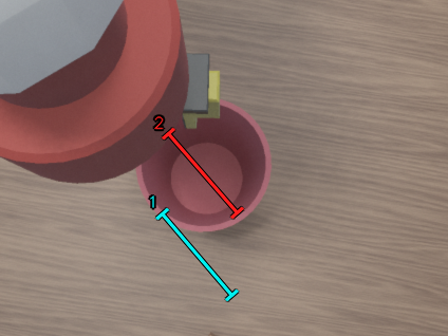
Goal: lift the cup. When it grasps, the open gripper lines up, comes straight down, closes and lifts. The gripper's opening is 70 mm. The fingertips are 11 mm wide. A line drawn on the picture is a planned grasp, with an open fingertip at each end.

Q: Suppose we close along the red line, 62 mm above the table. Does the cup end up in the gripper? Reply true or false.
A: false
